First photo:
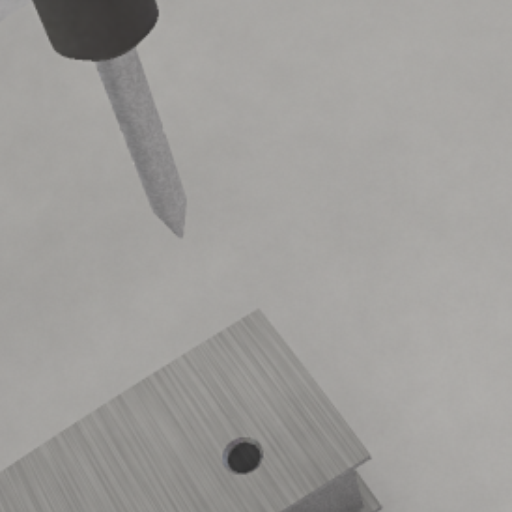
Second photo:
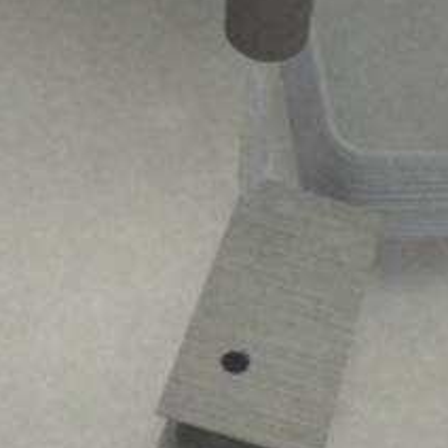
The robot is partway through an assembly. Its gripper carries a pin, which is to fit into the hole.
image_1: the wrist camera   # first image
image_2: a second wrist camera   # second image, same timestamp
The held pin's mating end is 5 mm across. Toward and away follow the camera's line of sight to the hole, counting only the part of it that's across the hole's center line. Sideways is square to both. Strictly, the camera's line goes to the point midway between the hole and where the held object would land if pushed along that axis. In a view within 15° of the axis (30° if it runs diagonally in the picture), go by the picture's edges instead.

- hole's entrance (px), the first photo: (242, 455)
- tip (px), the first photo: (180, 236)
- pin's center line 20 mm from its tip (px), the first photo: (145, 139)
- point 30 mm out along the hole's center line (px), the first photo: (205, 381)
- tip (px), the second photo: (247, 203)
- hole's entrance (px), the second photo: (234, 360)
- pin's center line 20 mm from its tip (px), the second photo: (256, 126)
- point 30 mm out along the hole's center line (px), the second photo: (246, 297)
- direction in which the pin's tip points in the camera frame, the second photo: [-0.13, 0.45, 0.89]
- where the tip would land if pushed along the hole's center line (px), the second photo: (219, 376)
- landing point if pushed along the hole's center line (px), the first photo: (273, 449)

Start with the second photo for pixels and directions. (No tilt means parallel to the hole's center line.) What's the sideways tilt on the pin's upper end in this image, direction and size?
Left, 2°

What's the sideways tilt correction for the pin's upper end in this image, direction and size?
Right, 2°

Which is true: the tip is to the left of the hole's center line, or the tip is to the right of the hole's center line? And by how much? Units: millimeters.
3 mm left

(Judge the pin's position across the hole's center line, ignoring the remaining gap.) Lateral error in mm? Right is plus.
-3 mm

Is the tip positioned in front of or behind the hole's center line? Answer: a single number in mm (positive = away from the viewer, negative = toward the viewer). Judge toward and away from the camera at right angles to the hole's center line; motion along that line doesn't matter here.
-6

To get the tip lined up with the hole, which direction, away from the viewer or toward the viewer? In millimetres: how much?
6 mm away
